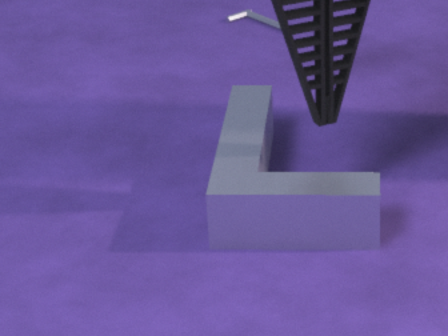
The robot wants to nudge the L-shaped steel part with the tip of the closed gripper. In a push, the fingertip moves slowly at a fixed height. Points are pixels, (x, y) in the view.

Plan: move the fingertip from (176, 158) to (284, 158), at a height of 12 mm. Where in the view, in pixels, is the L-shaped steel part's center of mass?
(265, 175)

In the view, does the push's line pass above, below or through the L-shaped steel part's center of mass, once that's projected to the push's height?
Above it

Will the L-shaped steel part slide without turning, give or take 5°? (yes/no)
no
